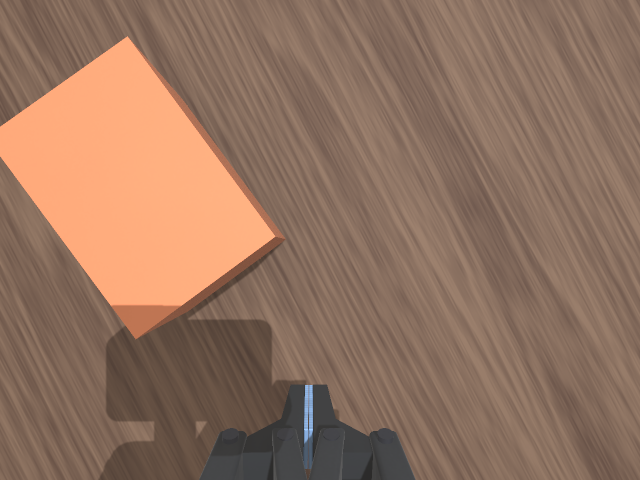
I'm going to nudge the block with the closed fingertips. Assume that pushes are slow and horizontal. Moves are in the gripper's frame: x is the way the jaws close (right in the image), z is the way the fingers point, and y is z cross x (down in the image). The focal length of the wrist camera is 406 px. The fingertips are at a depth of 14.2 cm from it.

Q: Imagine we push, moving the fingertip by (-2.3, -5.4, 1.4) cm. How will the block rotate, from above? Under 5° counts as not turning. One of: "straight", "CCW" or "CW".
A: CCW

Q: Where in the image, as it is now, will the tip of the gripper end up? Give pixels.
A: (243, 241)

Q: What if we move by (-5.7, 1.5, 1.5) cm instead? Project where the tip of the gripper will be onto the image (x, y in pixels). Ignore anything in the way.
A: (162, 411)
